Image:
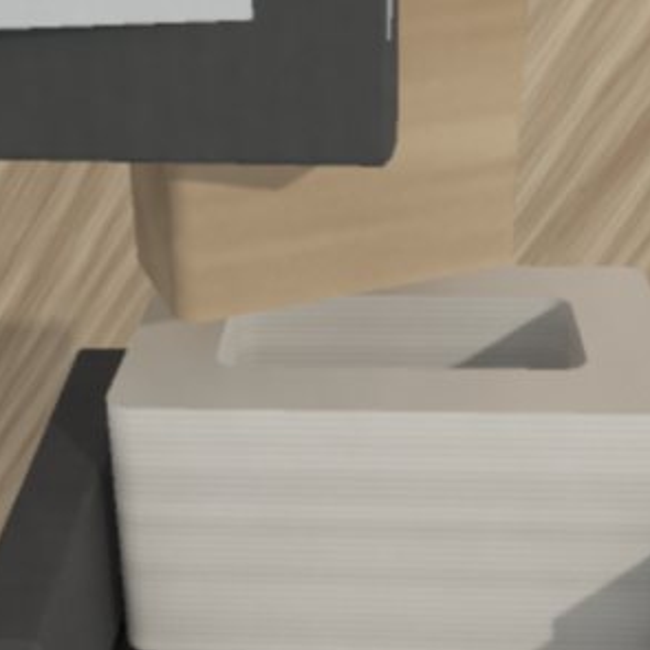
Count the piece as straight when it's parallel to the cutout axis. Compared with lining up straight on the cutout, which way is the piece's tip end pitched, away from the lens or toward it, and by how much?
Away from the lens, 5°
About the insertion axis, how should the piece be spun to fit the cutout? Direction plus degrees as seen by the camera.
CW 25°
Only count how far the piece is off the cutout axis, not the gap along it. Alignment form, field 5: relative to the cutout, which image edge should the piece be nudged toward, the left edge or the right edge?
Right edge
